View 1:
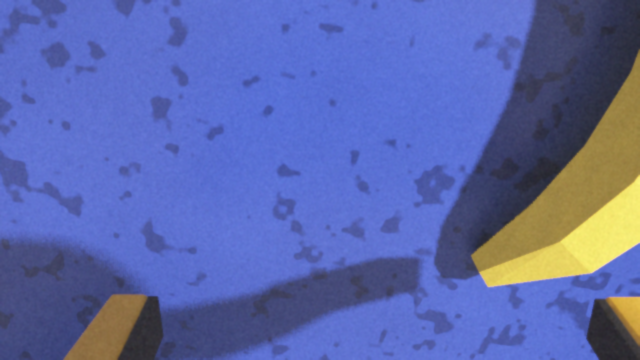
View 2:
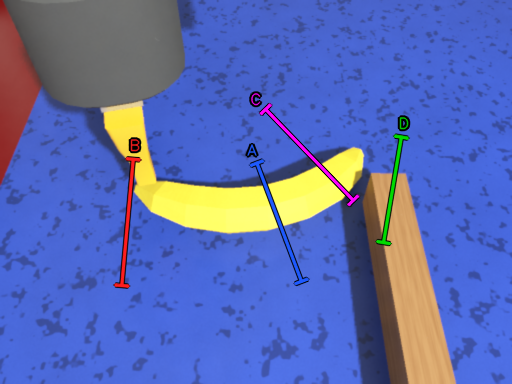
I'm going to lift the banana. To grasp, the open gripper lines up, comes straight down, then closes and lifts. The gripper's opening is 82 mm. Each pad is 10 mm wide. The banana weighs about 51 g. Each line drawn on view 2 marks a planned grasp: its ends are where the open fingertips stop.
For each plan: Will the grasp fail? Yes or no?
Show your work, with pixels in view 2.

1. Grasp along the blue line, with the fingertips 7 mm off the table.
Open fingertips: (256, 163) and (301, 281)
Way in: clear.
The fingers overlap it by 16 mm from their tips.
Width at the pads: 26 mm
Once gripped, the pads press on it head-on.
Weight: about 51 g
Center of mass: (260, 197), 10 mm horizontally from the middle of where it's gripped
The pads can hold that.
Answer: No
